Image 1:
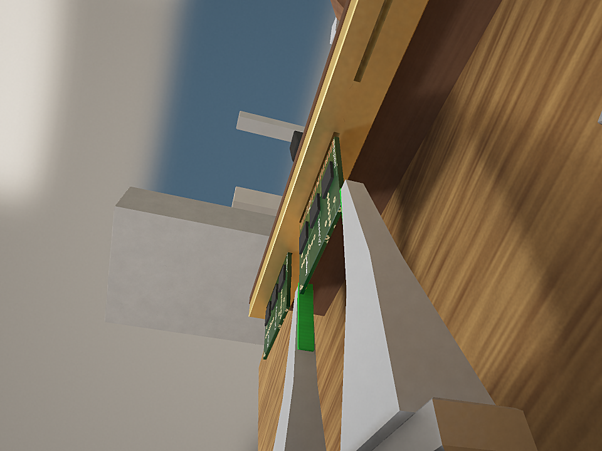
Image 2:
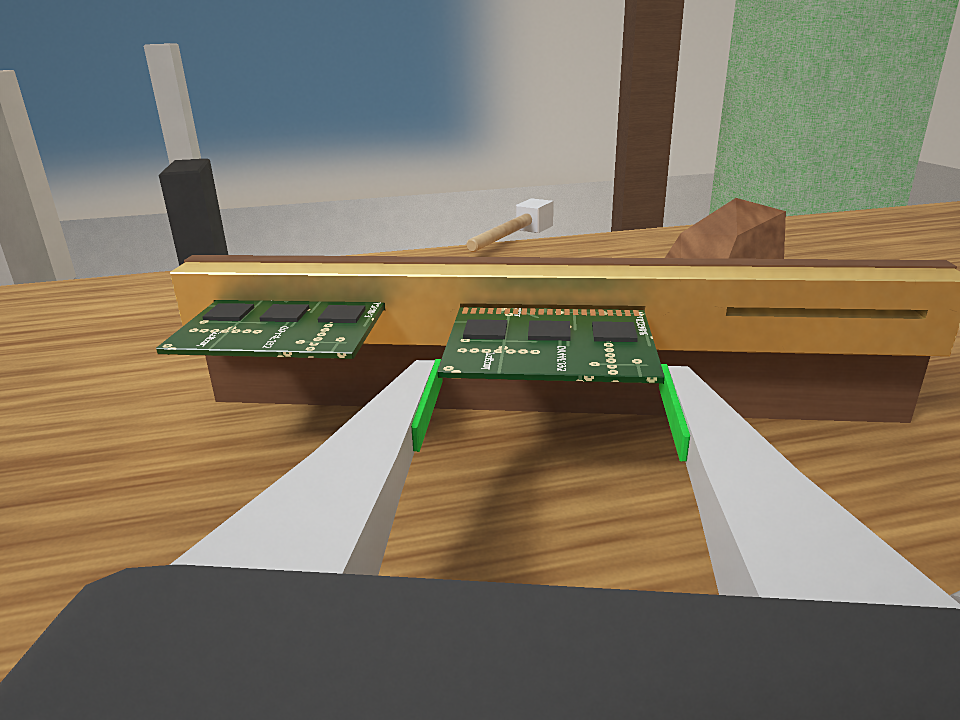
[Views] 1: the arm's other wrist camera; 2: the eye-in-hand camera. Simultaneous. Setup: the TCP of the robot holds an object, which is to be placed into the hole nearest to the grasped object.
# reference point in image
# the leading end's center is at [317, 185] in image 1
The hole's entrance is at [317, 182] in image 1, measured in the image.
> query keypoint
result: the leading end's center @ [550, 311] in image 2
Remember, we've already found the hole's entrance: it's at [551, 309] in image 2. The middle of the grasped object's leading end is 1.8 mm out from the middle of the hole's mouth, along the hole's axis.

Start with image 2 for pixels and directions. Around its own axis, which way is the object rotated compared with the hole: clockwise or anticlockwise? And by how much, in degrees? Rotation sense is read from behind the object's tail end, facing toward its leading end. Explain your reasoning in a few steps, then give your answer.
Across its leading end, its midline runs from [461, 310] to [642, 312]
Matched to the hole, that would run from [461, 310] to [642, 312]
So it's rolled about 0°
=> 0°
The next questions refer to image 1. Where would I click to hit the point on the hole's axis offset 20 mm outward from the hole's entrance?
[319, 218]
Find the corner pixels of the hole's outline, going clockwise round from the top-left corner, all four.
[333, 131], [340, 133], [304, 223], [299, 222]
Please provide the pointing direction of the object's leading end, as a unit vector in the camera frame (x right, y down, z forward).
[0.00, -0.70, 0.72]
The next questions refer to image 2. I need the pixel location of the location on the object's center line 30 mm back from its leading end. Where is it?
[549, 367]
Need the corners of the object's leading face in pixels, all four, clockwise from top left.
[460, 307], [642, 309], [642, 316], [461, 313]
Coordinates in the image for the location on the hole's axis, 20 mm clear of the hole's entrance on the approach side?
[550, 343]
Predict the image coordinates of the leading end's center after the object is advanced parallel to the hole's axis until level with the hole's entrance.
[550, 308]
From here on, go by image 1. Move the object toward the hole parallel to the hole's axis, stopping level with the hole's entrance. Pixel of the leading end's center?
[317, 182]
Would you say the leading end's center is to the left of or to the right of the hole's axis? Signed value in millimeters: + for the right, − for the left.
-0.1
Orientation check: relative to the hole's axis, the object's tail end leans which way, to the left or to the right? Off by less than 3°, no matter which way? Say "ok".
ok
